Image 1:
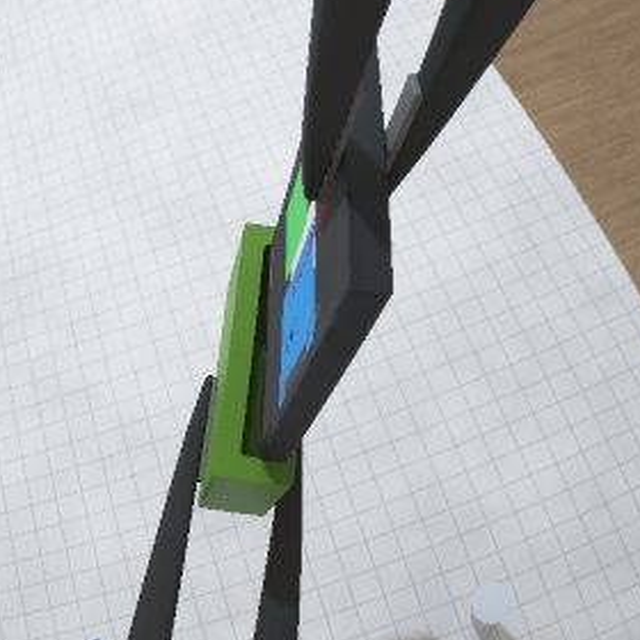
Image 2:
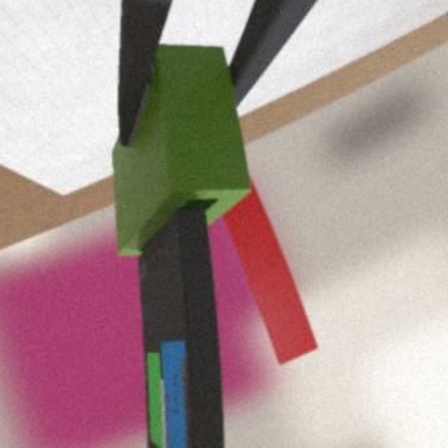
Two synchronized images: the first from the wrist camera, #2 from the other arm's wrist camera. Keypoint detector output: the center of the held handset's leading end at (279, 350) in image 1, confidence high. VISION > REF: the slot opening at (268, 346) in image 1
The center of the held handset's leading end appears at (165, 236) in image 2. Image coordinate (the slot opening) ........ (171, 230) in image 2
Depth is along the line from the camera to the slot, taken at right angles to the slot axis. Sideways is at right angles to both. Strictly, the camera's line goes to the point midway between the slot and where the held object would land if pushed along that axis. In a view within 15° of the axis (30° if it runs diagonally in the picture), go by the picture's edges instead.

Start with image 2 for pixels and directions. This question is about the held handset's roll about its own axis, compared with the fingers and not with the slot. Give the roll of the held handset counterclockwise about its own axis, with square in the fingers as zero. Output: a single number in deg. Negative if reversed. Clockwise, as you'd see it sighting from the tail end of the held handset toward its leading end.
-7
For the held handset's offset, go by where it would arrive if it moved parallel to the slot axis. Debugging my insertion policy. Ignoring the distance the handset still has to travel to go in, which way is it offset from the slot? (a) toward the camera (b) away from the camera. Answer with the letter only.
a
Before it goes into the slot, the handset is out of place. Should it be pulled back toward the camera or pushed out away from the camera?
Pushed out
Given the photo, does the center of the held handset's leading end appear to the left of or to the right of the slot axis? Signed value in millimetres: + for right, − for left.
-2.3
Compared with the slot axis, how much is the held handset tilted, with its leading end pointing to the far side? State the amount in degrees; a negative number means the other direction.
0
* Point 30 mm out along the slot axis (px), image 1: (286, 304)
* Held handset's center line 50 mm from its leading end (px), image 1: (310, 272)
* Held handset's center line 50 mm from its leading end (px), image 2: (176, 390)
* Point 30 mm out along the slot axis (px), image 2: (178, 320)
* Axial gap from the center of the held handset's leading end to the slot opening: 2.4 mm
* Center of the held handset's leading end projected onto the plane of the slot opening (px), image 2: (164, 229)
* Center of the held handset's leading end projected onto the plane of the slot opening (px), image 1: (277, 353)
